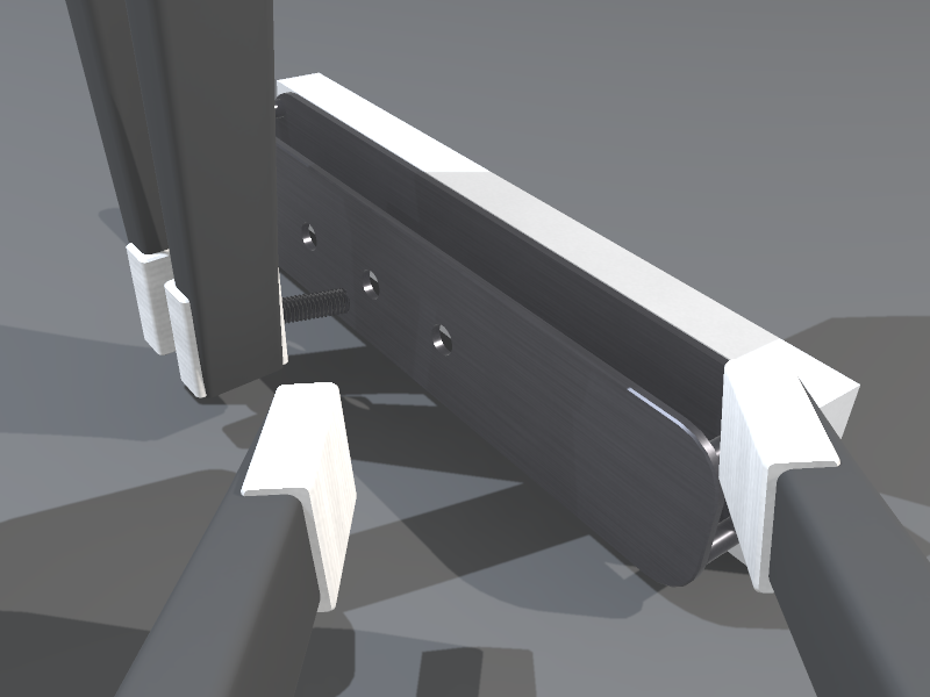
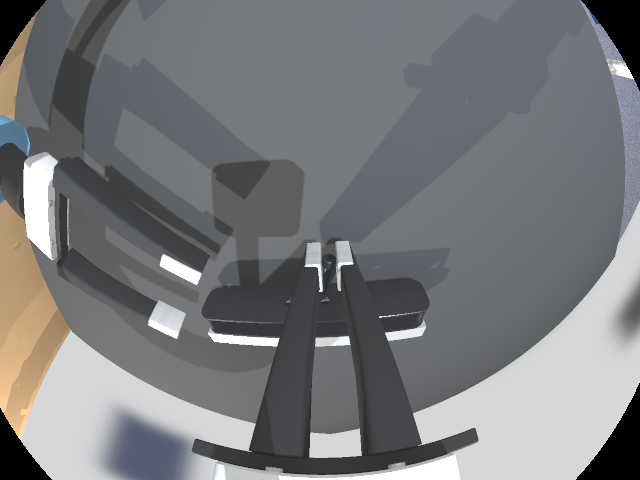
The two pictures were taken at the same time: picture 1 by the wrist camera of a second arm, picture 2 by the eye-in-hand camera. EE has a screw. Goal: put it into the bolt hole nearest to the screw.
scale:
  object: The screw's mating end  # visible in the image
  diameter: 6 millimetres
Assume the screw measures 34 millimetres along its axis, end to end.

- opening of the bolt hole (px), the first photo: [370, 284]
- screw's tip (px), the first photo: [345, 300]
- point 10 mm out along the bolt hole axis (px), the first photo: [333, 296]
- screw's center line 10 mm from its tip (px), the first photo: [303, 307]
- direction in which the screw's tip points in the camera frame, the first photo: [0.88, -0.18, 0.44]
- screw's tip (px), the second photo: [322, 292]
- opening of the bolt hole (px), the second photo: [325, 300]
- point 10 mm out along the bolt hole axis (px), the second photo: [324, 291]
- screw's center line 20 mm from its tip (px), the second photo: [326, 273]
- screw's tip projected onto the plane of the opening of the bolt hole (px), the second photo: [323, 299]
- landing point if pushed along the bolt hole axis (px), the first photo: [374, 290]
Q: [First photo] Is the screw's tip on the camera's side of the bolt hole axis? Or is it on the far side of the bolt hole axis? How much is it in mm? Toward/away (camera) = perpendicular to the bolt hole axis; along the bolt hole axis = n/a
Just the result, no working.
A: 0.7 mm to the camera's side
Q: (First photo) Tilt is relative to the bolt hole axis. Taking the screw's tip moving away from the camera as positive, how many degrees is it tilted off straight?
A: -7°
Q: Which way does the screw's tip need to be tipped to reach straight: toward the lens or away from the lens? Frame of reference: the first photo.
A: Away from the lens, by 7°.
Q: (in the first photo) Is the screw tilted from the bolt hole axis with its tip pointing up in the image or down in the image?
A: down
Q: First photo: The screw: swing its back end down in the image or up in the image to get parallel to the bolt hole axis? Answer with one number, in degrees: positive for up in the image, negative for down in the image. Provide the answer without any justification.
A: -8
